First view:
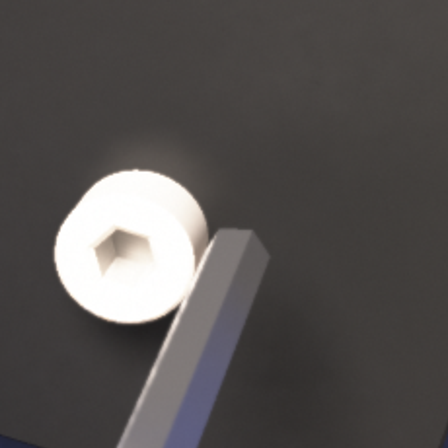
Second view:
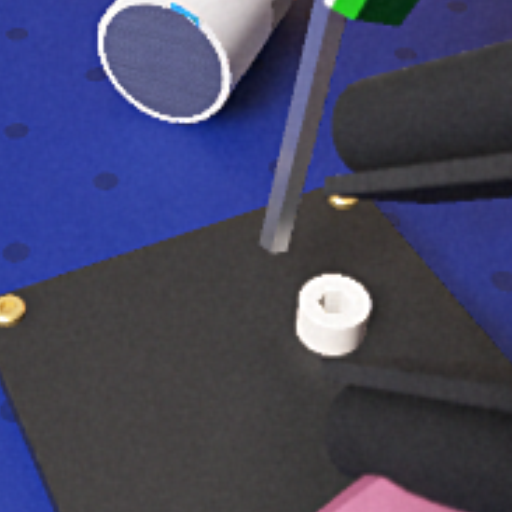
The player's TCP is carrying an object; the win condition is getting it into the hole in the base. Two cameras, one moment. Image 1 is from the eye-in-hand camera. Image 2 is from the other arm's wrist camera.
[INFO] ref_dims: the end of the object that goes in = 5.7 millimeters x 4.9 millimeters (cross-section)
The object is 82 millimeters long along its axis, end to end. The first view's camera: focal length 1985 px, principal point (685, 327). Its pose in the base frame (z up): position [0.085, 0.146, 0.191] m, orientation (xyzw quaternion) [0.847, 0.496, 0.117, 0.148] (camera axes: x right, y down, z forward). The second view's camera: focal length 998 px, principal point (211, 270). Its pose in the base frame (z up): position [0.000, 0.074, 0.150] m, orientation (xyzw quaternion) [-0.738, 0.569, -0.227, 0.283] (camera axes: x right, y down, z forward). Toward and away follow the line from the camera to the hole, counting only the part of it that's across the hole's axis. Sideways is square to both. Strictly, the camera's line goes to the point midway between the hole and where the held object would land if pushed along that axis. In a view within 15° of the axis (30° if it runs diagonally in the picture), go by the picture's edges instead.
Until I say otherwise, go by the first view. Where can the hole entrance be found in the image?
(124, 261)
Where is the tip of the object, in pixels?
(238, 252)
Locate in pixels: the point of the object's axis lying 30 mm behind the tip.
(161, 437)
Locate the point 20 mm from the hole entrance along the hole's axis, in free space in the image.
(72, 343)
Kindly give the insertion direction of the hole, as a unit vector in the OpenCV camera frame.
[-0.05, -0.37, 0.93]
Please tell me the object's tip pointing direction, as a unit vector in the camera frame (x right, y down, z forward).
[-0.01, -0.49, 0.87]
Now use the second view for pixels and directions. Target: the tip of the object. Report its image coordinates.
(274, 244)
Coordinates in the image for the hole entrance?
(335, 299)
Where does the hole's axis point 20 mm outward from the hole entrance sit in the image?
(348, 218)
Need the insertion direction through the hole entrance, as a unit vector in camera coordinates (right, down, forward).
[-0.01, 0.68, 0.74]
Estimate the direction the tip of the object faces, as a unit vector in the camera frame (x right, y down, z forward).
[-0.13, 0.72, 0.68]
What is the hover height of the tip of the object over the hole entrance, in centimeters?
0.8 cm
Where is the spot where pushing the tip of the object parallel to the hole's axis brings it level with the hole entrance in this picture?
(271, 275)
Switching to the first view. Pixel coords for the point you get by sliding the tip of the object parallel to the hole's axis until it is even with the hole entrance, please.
(252, 223)
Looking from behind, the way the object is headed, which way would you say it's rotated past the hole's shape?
Counterclockwise.
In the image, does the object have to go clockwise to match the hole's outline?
Yes.
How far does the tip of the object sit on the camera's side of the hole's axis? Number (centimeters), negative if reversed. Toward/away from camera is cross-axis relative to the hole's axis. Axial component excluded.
0.9
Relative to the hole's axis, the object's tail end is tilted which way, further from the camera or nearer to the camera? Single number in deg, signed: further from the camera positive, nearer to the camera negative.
8
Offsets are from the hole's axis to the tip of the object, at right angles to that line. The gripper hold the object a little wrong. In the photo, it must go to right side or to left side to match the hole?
Left side
